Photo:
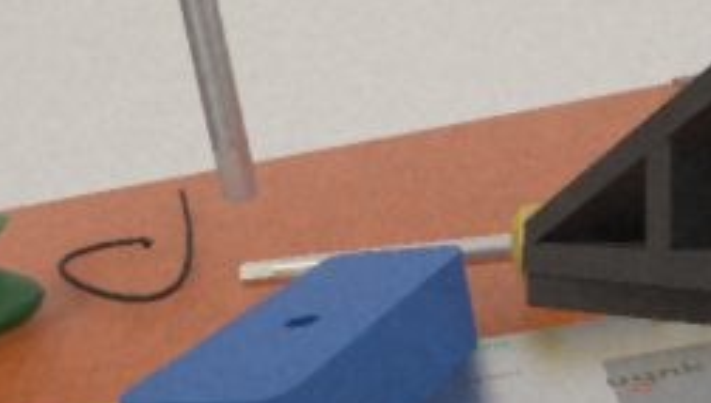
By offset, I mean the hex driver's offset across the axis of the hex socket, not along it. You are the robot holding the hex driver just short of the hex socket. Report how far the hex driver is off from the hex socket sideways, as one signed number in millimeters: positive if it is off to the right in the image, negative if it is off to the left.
-6.2 mm
